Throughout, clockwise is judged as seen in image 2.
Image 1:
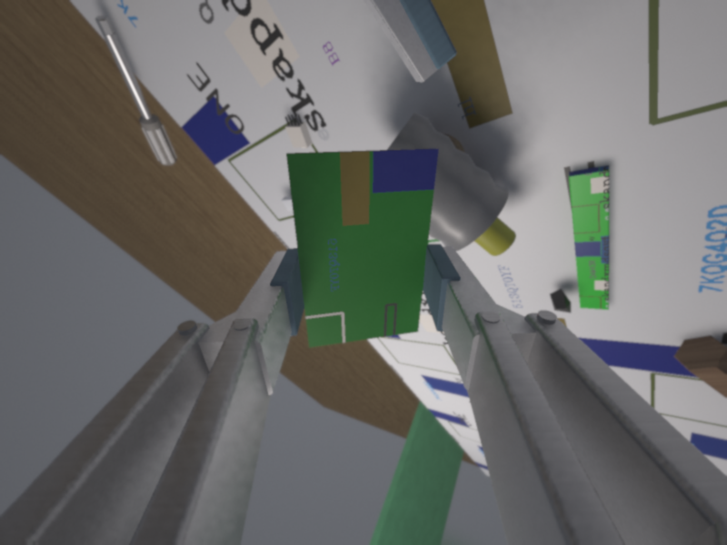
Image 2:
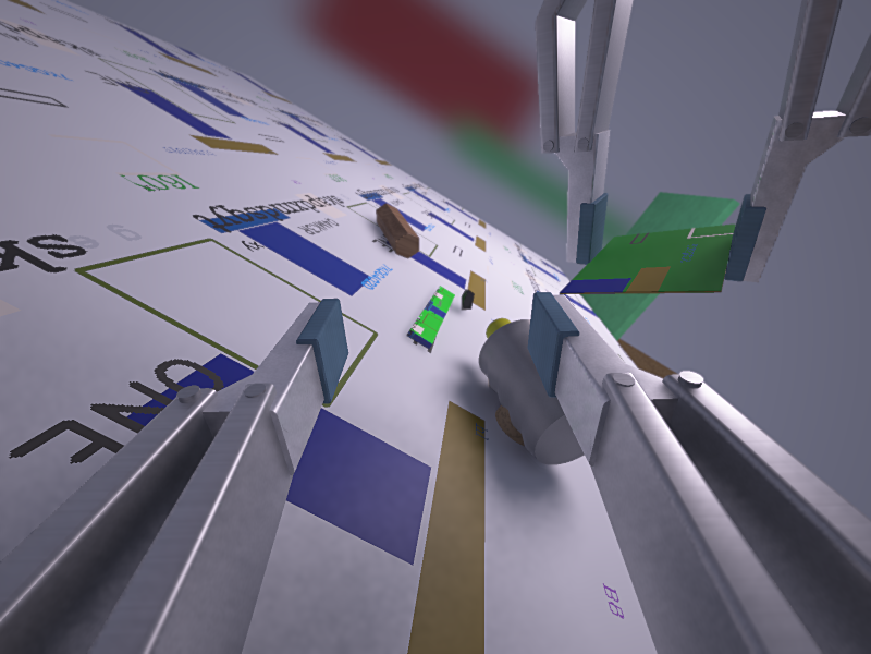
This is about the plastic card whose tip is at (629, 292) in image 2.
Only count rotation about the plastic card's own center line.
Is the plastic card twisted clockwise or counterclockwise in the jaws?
counterclockwise

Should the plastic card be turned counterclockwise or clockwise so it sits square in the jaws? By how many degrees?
11.2° clockwise
